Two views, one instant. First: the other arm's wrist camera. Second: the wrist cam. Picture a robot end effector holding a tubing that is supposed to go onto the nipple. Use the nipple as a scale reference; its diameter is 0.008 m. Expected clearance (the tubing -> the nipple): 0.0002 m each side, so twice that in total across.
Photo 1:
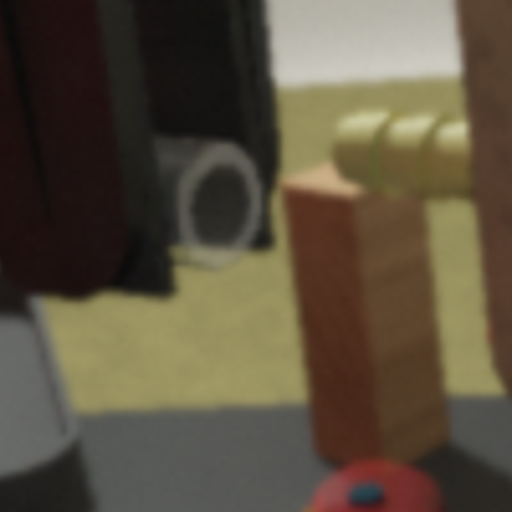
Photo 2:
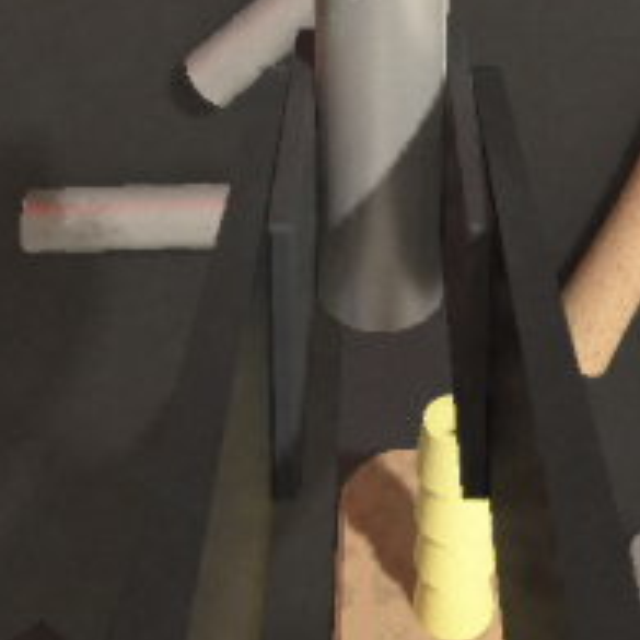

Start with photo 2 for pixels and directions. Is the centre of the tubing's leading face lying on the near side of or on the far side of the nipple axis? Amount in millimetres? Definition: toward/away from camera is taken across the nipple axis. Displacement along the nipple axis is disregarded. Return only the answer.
4.1 mm to the far side

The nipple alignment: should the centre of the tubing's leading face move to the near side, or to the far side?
Near side
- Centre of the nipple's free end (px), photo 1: (352, 150)
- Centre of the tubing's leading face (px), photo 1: (220, 207)
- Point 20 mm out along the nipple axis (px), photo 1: (196, 135)
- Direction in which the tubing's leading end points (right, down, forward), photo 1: [0.80, 0.10, -0.59]
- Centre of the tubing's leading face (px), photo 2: (380, 290)
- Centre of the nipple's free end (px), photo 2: (456, 419)
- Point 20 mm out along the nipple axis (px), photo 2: (459, 237)
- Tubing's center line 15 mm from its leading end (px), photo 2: (380, 153)
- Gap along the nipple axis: 11.0 mm
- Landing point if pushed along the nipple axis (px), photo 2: (380, 385)
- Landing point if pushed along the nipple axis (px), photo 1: (308, 217)

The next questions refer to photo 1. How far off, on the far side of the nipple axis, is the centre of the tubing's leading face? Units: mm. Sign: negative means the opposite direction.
-5.3

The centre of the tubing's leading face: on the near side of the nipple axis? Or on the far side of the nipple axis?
Near side
